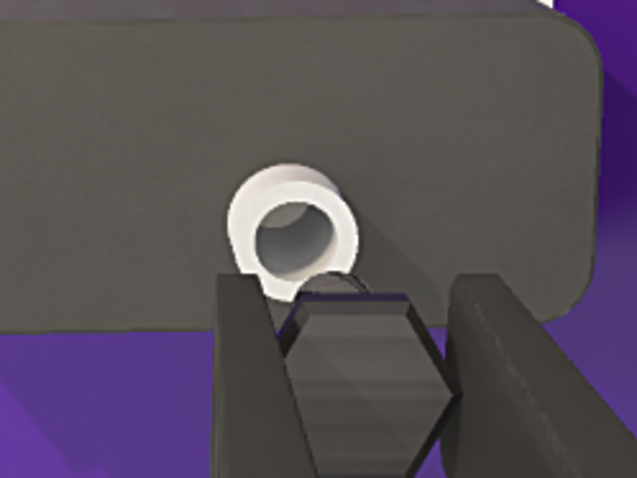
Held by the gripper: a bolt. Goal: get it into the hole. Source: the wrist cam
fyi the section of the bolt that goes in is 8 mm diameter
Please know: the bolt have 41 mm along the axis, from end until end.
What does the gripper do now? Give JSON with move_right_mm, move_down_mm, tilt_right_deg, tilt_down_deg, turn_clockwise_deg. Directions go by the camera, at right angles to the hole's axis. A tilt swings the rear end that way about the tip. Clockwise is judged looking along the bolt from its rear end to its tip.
{"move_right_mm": 0.5, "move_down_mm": 2.5, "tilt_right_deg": 5, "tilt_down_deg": 8, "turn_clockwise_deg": 0}
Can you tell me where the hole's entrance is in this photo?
[295, 241]
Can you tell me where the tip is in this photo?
[333, 314]
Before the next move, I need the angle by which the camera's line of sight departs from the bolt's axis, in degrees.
8 degrees
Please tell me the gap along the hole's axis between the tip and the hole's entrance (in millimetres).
36.4 mm
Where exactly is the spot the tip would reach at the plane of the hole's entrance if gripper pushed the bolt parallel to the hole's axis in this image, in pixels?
[291, 218]
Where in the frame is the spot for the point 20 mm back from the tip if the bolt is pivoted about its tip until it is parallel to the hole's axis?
[365, 384]
